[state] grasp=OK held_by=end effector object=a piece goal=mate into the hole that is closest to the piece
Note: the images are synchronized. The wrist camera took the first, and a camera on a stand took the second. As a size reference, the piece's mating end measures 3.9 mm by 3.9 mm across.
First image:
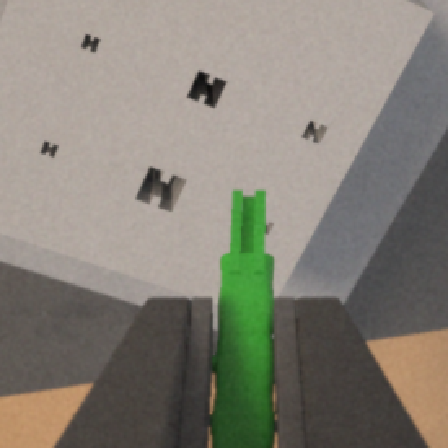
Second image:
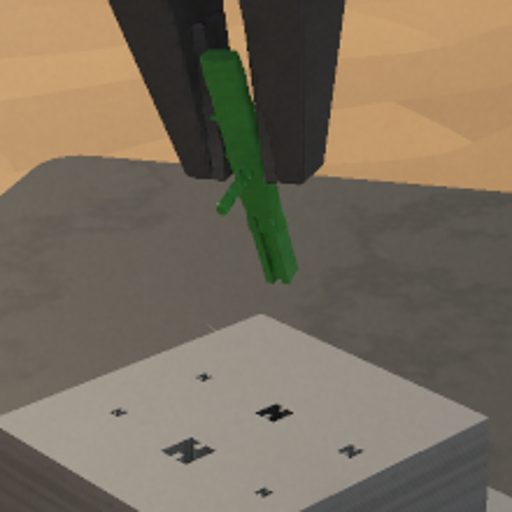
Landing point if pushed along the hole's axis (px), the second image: (286, 429)
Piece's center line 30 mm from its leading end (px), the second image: (235, 113)
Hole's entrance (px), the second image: (274, 412)
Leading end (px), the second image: (282, 276)
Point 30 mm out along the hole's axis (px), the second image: (269, 242)
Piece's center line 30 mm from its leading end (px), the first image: (243, 429)

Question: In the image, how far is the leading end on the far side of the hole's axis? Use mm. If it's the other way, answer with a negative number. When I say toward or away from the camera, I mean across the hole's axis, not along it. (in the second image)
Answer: -5.7
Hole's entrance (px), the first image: (206, 89)
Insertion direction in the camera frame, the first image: [-0.08, -0.42, 0.90]

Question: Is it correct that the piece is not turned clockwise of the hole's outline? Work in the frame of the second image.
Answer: Yes

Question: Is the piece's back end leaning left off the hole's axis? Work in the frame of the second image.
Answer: Yes

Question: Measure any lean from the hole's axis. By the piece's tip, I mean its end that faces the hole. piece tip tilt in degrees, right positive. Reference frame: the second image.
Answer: 12

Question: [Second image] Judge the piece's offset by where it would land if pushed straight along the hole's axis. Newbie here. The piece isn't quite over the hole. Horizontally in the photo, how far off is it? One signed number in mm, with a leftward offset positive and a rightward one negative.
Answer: -1.9 mm
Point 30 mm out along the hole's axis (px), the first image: (215, 182)
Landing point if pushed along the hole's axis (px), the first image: (234, 116)
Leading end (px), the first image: (248, 200)

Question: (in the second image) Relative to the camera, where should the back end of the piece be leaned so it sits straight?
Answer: Away from the camera
